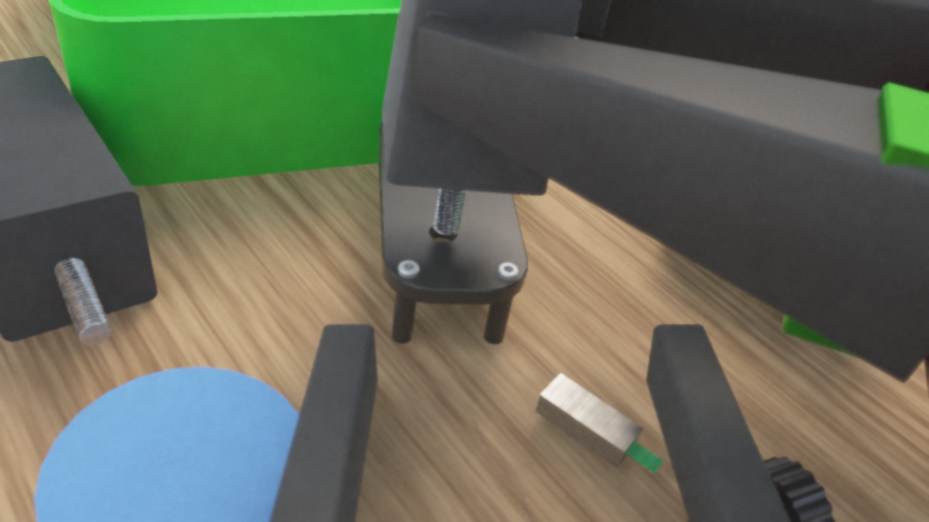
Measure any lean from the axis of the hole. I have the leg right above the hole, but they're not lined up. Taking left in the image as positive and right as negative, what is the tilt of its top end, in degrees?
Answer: -2°
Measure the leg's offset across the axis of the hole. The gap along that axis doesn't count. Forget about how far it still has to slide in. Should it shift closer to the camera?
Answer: No
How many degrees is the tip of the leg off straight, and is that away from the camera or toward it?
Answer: 4°, toward the camera
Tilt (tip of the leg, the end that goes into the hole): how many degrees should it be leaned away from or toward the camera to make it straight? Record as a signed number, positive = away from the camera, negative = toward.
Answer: 4°
